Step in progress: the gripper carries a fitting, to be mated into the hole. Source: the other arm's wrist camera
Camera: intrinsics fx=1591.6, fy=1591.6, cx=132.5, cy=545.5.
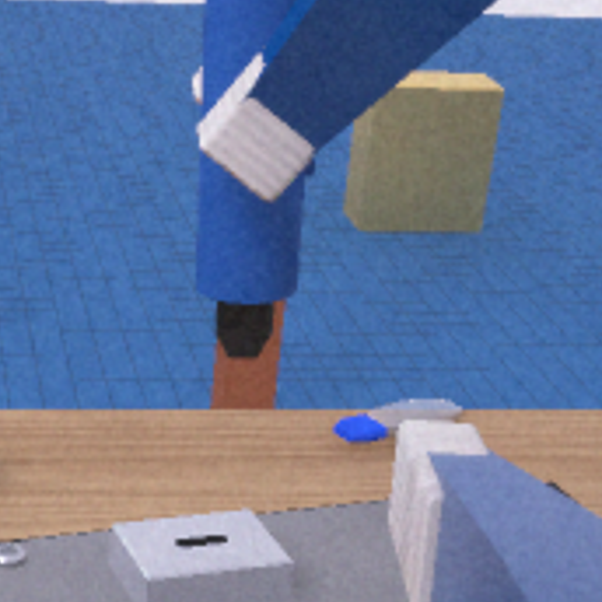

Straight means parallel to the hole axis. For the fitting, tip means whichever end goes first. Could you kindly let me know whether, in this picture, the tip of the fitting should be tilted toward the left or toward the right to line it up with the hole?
The tip should be tilted toward the left.

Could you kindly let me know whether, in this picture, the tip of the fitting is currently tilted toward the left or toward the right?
The tip is tilted toward the right.

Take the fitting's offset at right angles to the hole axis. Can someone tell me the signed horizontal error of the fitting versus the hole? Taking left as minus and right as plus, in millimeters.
+3 mm

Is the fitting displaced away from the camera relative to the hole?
Yes

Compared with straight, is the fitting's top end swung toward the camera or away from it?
The top end is swung toward the camera.

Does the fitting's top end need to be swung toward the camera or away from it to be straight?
The top end needs to be swung away from the camera.
